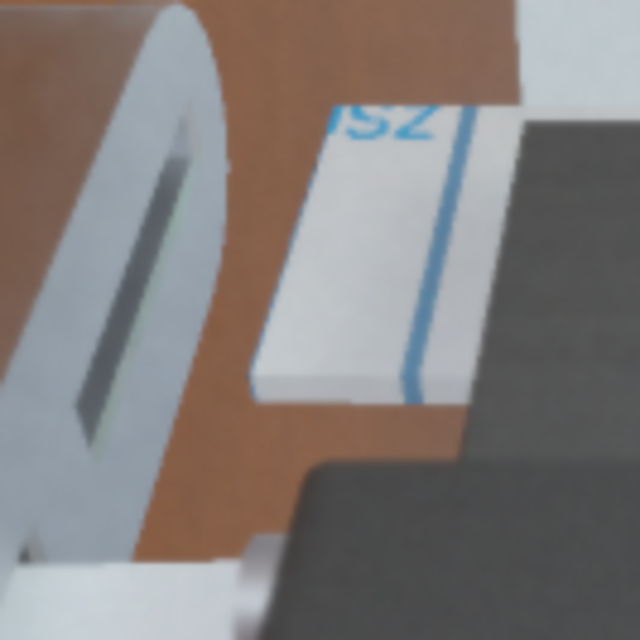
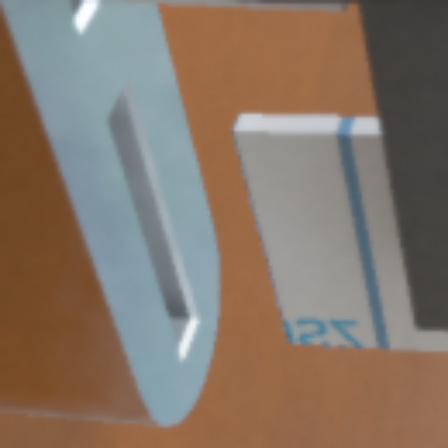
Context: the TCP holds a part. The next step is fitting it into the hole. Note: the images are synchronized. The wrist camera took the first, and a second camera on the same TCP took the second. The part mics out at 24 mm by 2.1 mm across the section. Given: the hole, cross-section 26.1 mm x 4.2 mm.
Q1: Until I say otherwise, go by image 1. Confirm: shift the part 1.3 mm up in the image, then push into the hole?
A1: Not yet. That move goes the wrong way. Shift the part 1.3 mm down in the image. Then slide it straight in.
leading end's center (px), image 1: (296, 241)
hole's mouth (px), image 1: (147, 266)
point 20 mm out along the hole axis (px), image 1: (481, 260)
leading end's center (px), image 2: (264, 237)
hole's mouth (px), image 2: (157, 230)
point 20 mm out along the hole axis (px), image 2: (390, 246)
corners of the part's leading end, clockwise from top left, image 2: (237, 114), (292, 326), (287, 343), (230, 130)
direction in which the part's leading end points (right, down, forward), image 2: [-0.98, -0.06, 0.17]
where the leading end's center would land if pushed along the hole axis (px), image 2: (163, 230)
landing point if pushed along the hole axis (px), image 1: (147, 244)
